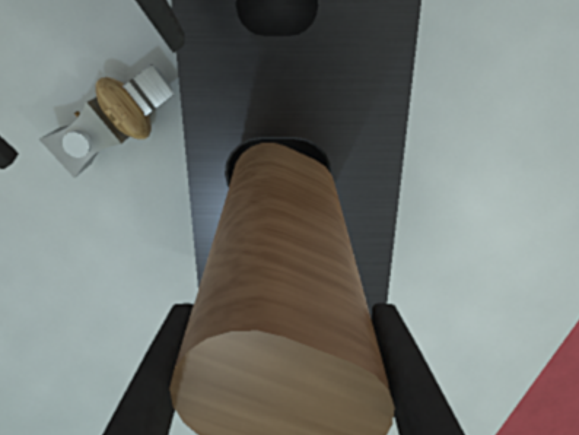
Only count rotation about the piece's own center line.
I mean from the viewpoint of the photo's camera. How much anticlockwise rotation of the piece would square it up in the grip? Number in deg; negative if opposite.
+25
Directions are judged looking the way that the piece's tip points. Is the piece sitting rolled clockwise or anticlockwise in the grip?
clockwise
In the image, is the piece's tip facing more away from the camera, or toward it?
away
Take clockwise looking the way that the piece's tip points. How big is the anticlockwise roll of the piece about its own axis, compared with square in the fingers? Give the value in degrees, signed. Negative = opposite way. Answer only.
-25
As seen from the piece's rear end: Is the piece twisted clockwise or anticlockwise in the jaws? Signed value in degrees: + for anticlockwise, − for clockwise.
-25
